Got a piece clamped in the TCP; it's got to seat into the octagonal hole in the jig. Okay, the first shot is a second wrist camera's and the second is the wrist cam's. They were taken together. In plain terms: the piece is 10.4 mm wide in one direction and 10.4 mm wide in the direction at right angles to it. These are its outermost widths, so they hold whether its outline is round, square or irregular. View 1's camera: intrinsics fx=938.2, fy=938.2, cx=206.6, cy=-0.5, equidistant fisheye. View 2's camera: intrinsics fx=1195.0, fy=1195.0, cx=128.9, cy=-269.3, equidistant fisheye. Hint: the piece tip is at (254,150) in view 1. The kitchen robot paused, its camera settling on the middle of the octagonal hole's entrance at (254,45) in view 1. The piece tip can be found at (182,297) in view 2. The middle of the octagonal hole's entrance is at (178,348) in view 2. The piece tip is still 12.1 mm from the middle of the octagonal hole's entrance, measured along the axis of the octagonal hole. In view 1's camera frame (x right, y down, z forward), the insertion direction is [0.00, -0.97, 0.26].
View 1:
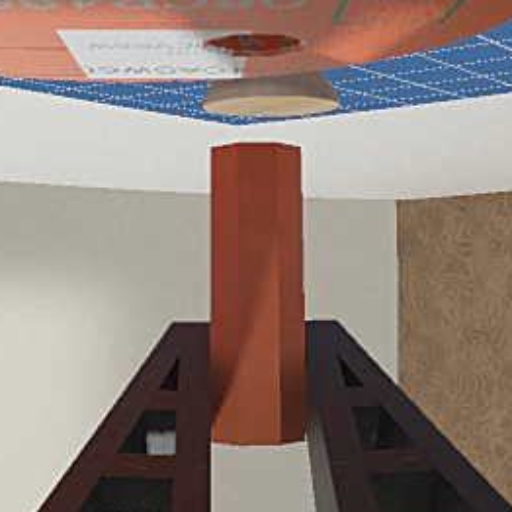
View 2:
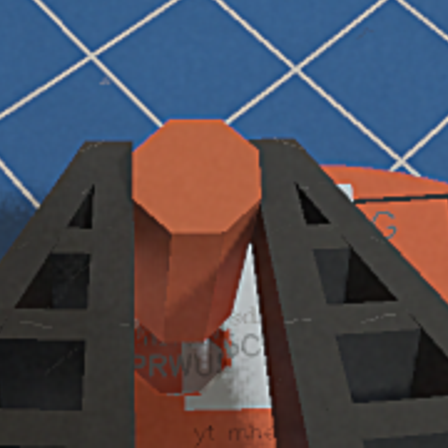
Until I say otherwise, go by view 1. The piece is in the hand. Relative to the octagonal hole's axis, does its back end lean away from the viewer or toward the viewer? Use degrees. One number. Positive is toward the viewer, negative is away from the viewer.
+4
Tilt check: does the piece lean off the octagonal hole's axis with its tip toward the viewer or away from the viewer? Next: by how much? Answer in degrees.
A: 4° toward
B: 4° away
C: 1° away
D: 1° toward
B
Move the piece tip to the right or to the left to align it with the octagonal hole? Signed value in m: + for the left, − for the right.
-0.0001
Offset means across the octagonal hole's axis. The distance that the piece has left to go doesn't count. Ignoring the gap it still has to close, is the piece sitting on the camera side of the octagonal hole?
No
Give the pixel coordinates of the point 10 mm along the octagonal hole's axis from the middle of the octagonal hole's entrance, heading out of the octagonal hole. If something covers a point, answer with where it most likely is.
(255,130)
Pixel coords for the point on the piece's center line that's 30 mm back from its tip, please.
(257,410)
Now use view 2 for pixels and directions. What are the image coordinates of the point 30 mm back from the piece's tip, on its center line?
(194,190)
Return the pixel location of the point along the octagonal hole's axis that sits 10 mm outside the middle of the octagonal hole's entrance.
(181,317)
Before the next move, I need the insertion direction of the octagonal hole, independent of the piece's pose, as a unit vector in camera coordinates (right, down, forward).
[0.00, 0.76, 0.65]
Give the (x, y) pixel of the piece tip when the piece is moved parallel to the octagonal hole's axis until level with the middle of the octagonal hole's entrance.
(178,335)
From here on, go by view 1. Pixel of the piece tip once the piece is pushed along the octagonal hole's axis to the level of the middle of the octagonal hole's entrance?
(253,48)
